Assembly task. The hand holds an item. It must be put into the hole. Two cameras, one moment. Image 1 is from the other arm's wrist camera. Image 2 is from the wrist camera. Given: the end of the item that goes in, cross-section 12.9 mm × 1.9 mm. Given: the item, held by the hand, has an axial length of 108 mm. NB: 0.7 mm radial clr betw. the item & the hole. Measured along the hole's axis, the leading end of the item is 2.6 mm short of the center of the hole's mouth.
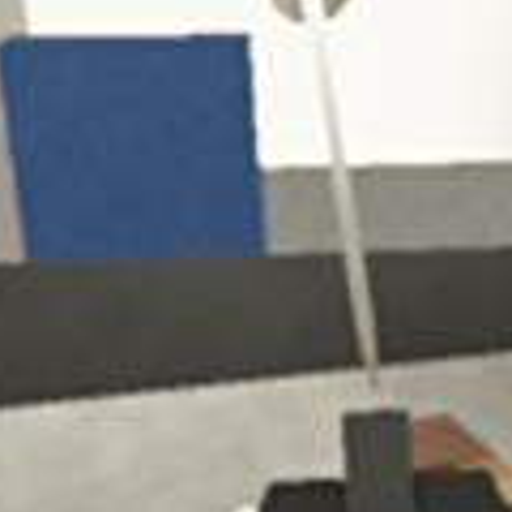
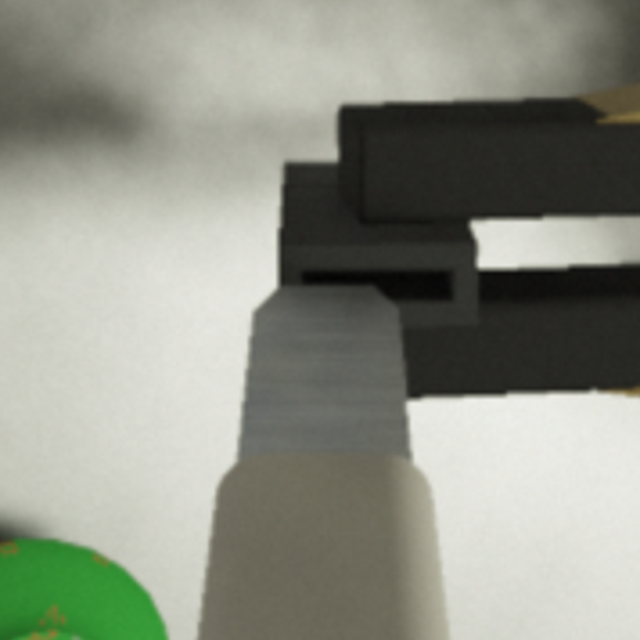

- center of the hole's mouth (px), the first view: (374, 411)
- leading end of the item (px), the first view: (375, 389)
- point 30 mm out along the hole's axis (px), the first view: (358, 156)
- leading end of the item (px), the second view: (325, 290)
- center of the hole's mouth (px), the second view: (377, 286)
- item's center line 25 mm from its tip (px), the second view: (324, 394)
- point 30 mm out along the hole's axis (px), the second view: (389, 375)
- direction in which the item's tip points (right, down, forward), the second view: [0.02, -0.31, 0.95]
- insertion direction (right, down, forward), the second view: [0.01, -0.21, 0.98]
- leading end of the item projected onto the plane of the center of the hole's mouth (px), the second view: (325, 283)
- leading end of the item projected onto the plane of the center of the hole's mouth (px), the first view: (376, 410)
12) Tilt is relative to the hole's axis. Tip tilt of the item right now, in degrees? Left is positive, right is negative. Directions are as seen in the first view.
-5.7°
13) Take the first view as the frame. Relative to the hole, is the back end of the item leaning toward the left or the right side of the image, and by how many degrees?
Toward the left side, 5.7 degrees
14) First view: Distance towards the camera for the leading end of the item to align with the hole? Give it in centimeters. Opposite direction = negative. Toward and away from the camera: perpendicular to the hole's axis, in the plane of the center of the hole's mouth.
0.49
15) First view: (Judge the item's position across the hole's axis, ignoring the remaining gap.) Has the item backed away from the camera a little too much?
Yes
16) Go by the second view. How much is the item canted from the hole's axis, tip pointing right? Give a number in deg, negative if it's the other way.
0.4
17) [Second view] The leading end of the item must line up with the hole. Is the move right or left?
right
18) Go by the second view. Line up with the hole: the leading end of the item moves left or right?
right
